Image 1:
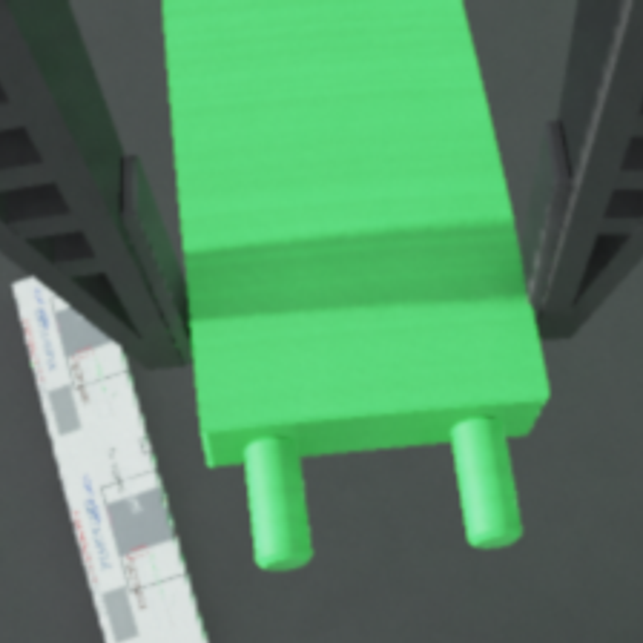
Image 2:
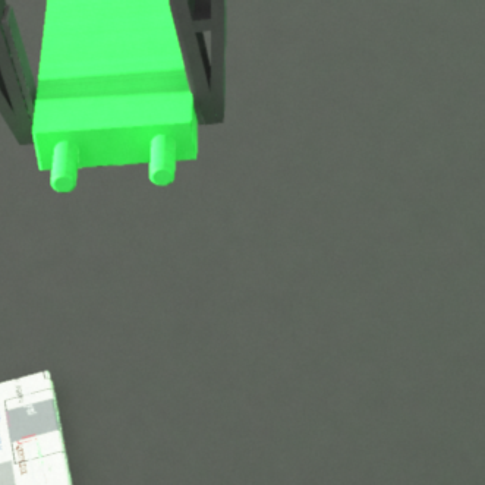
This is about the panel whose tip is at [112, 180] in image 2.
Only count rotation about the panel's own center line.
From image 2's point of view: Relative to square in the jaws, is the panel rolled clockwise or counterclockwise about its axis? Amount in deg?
5.1° clockwise
